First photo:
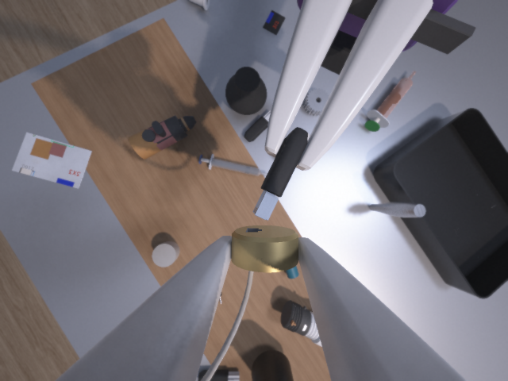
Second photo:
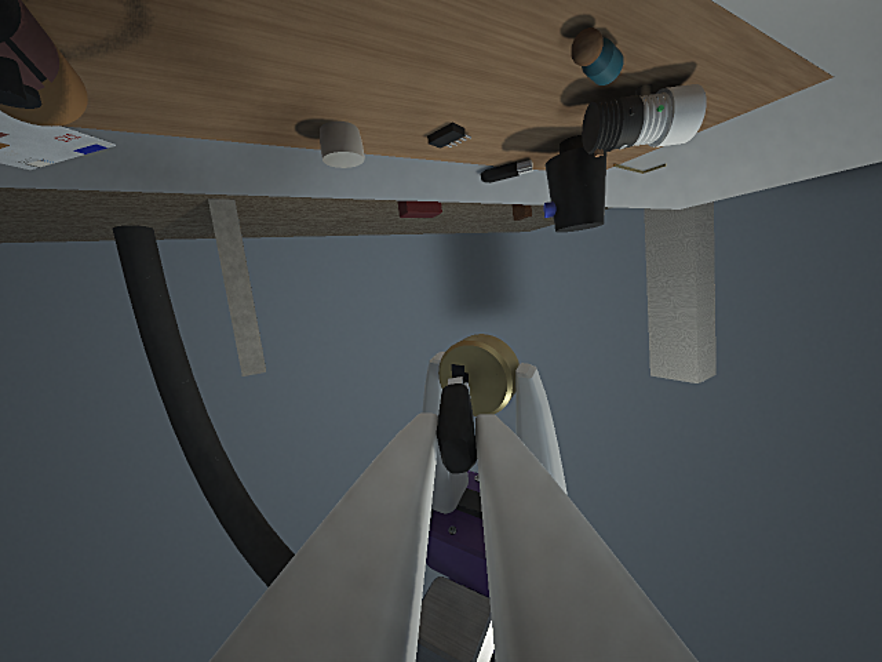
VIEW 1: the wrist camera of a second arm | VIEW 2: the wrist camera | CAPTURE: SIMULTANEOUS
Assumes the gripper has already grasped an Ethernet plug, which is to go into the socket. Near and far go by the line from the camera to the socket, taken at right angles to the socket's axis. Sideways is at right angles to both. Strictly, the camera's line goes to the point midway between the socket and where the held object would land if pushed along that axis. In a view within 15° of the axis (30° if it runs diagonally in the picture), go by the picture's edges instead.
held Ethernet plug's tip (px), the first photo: (258, 215)
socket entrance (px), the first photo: (252, 230)
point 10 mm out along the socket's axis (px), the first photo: (252, 213)
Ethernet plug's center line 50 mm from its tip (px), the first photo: (296, 139)
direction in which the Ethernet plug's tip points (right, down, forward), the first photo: [-0.44, 0.90, -0.02]
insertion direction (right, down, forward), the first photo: [-0.01, 1.00, -0.01]
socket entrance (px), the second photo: (458, 376)
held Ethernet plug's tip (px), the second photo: (457, 389)
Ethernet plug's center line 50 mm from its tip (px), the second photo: (456, 448)
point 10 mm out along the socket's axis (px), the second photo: (448, 383)
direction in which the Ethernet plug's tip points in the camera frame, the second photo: [0.04, -0.19, 0.98]
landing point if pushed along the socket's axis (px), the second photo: (465, 382)
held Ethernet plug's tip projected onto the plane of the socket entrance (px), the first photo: (258, 231)
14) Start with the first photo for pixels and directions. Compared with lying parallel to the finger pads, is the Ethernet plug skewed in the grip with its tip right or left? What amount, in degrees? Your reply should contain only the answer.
0°
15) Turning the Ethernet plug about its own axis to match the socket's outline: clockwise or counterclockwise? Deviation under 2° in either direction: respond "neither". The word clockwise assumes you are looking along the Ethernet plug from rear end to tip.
clockwise
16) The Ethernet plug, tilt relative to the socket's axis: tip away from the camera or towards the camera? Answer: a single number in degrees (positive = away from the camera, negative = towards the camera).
-1
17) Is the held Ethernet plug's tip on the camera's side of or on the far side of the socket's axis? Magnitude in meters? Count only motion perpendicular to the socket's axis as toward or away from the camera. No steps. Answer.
camera's side, 0.0029 m
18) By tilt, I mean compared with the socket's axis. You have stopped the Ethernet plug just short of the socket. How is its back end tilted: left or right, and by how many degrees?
Right, 26°
